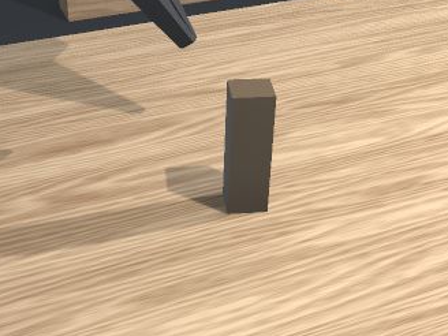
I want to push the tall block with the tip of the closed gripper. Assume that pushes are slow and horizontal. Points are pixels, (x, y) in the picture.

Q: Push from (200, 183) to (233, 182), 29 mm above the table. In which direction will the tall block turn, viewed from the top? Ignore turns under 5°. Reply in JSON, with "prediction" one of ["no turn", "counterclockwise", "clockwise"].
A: {"prediction": "counterclockwise"}
